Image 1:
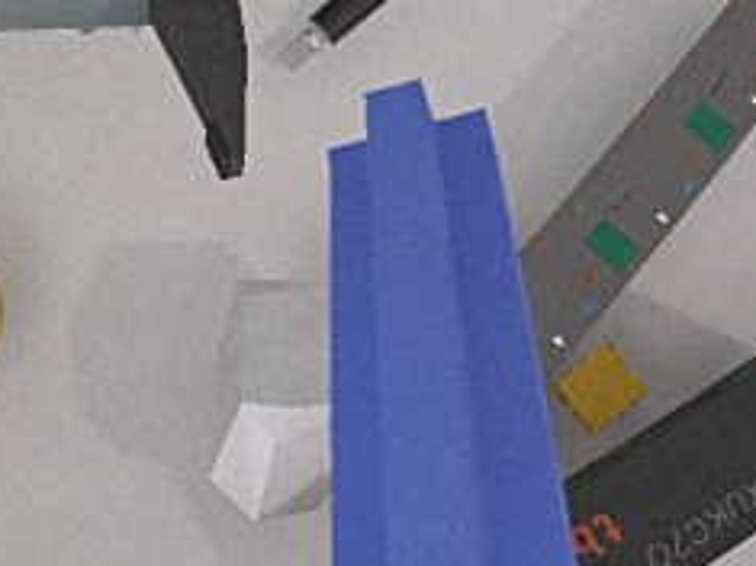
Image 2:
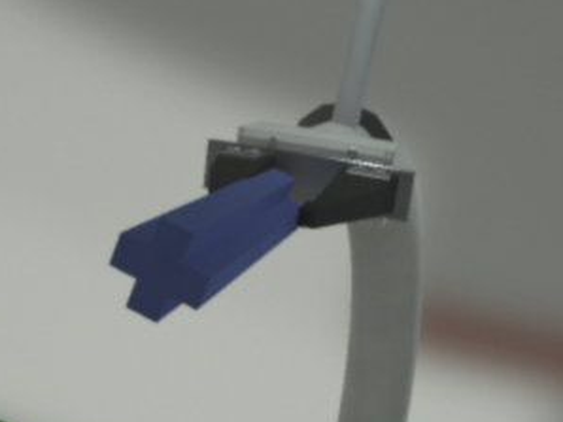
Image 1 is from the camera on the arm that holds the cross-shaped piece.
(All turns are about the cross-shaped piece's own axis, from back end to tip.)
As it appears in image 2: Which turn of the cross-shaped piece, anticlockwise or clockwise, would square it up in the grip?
Anticlockwise
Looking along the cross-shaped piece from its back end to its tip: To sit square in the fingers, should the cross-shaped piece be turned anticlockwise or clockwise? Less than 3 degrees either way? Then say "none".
Clockwise
